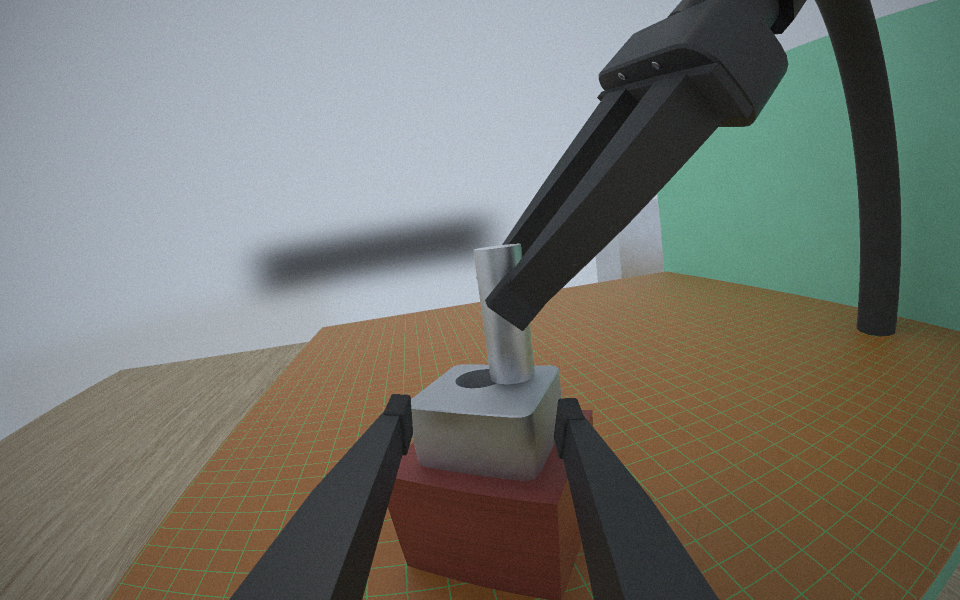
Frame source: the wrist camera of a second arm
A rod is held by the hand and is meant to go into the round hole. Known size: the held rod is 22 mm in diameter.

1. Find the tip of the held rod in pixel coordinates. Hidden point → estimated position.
(512, 375)

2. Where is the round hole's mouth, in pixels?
(480, 378)

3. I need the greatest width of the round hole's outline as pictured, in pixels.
50

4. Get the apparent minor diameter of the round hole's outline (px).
18

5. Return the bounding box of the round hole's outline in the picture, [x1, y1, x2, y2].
[455, 369, 505, 388]

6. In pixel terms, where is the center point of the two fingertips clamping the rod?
(497, 302)

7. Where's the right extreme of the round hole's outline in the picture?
(505, 375)

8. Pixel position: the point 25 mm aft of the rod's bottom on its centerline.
(506, 326)

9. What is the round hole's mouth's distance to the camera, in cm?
20.5 cm

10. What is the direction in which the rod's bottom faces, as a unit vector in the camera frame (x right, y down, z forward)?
[0.13, 0.98, 0.18]

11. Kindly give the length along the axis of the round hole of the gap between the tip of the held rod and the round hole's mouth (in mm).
1

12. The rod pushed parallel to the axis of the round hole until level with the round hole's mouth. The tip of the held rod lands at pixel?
(512, 377)

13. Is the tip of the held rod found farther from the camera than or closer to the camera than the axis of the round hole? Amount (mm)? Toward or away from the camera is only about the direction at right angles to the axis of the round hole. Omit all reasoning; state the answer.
5 mm closer

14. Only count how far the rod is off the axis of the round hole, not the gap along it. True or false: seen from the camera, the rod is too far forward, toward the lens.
True

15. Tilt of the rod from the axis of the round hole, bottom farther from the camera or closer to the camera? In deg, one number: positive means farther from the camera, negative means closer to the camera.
0

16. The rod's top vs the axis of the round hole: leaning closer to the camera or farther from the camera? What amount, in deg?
0°
